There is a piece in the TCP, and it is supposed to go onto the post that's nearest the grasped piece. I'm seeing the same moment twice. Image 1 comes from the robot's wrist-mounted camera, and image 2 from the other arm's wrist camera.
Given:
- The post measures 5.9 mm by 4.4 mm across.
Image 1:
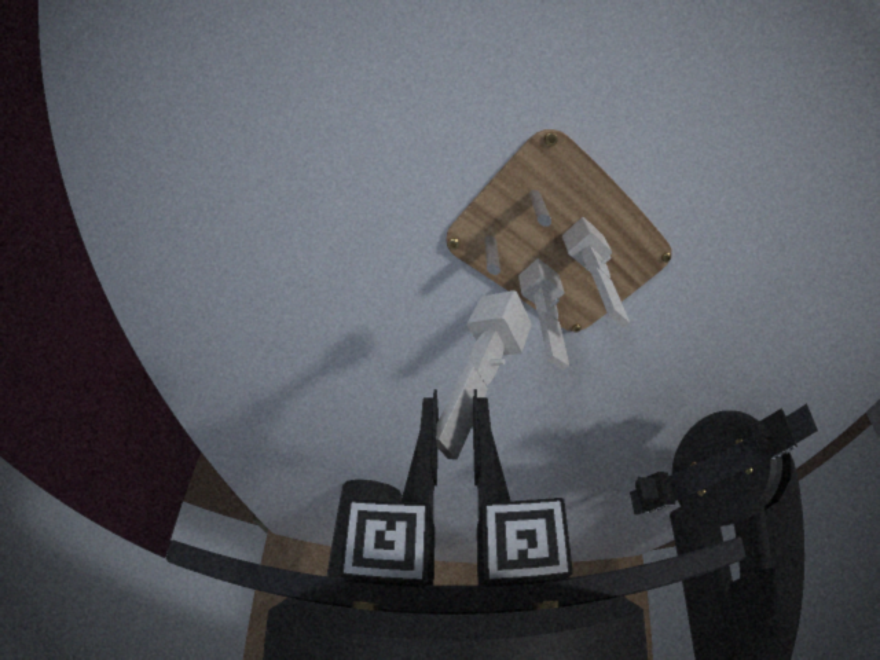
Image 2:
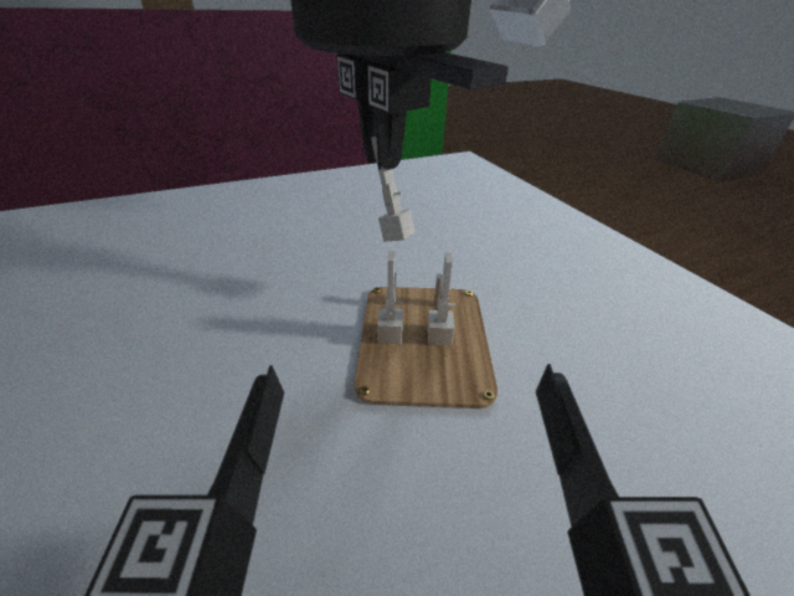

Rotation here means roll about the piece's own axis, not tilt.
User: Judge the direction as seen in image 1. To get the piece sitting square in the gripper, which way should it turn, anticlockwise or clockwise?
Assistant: Clockwise
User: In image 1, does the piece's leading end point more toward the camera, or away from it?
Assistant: Away
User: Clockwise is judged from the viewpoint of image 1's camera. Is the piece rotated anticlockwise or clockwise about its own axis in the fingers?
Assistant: Anticlockwise
